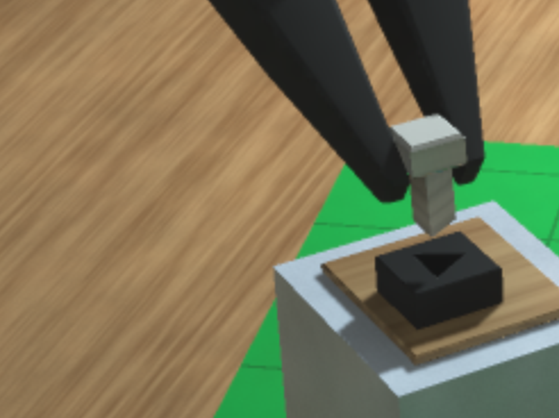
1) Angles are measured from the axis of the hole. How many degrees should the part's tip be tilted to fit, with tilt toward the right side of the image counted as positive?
-2°
